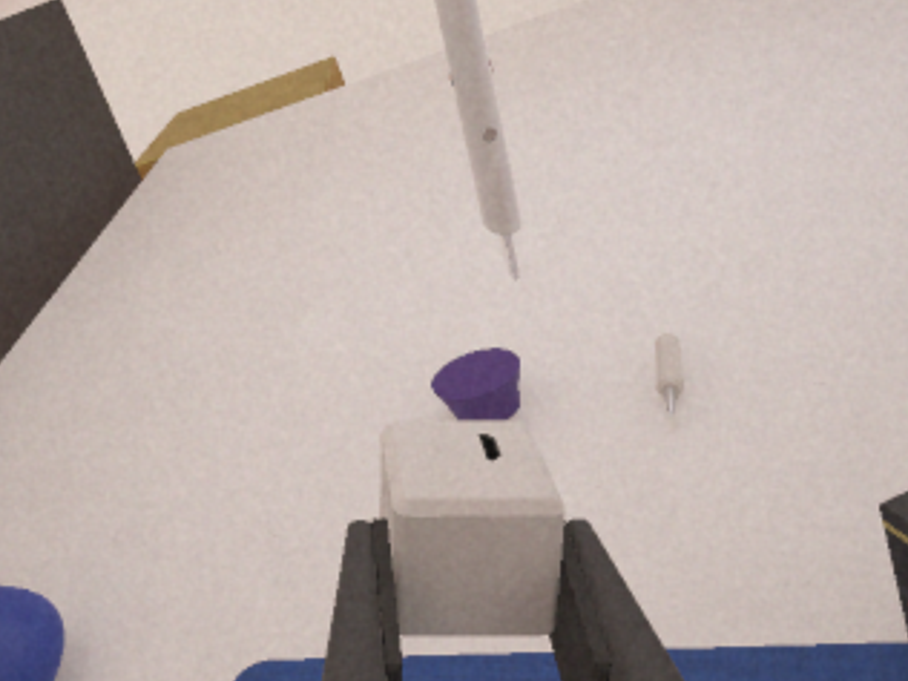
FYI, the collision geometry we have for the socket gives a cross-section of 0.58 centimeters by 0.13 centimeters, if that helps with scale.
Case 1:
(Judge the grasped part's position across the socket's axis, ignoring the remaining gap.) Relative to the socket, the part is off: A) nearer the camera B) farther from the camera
A

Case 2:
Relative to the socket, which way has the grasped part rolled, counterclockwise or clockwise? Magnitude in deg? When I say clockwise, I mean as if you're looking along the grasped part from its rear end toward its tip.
Clockwise, 1 degree

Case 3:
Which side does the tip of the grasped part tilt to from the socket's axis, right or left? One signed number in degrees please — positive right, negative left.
14
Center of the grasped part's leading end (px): (513, 273)
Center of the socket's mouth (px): (490, 446)
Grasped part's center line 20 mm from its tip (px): (468, 60)
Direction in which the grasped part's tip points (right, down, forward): [0.25, 0.93, 0.26]
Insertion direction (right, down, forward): [0.00, 0.96, 0.29]
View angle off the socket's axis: 61 degrees
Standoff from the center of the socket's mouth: 26.1 mm
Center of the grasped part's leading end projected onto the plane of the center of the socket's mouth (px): (498, 520)
